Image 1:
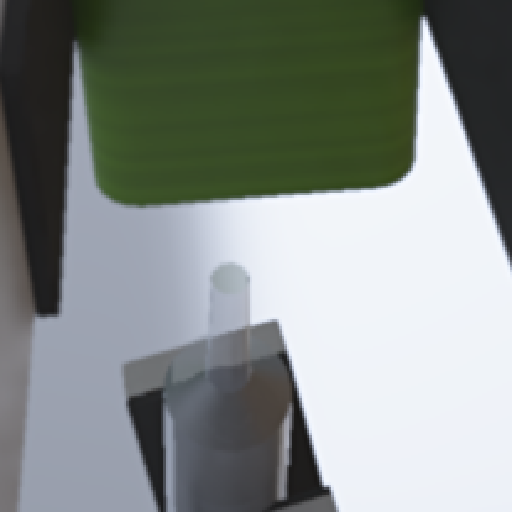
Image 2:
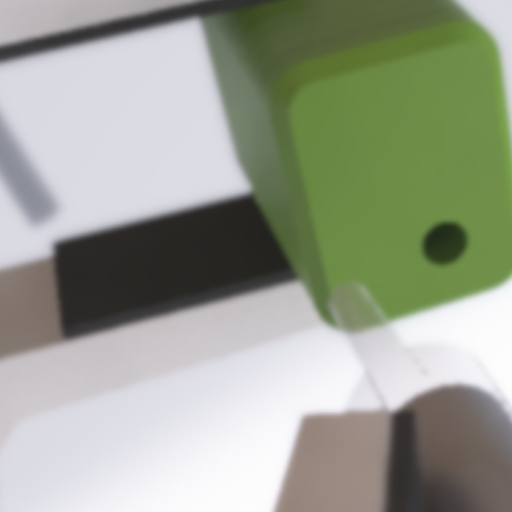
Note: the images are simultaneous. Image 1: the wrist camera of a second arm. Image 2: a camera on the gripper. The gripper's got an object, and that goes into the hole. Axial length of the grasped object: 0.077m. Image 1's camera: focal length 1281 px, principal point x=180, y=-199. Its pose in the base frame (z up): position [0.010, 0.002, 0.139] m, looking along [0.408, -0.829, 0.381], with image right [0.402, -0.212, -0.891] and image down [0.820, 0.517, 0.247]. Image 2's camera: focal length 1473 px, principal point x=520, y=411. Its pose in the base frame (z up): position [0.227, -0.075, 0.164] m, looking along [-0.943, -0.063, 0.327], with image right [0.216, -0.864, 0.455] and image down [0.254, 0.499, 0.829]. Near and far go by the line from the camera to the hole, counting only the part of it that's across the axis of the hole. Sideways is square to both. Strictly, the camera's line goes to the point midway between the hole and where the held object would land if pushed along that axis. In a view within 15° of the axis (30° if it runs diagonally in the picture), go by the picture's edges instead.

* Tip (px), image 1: x=230, y=278
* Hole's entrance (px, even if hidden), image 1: x=178, y=104
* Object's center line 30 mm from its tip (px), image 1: x=226, y=457
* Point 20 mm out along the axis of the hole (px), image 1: x=189, y=243
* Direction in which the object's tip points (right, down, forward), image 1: [-0.01, -0.84, -0.55]
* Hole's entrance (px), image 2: x=445, y=243
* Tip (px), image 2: x=347, y=299
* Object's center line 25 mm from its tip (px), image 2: x=451, y=462
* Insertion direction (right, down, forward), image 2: [-0.36, -0.53, 0.77]
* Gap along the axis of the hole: 10.4 mm
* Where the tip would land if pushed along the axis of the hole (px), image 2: x=317, y=246
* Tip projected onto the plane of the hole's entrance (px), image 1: x=225, y=200
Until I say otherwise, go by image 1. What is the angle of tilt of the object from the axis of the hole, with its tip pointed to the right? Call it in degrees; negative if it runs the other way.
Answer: 2.9
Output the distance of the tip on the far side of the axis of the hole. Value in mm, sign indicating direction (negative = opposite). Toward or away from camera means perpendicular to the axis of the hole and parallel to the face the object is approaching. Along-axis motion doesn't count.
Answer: -12.3
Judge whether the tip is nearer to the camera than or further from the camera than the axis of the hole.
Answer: Nearer
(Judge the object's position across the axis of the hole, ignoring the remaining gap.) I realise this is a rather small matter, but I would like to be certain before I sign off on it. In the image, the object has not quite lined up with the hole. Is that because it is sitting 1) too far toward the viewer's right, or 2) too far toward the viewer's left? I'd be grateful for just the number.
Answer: 1
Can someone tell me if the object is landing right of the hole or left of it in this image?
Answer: It's landing right of it.
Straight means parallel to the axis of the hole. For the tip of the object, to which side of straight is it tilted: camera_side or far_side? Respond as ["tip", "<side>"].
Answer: ["tip", "camera_side"]
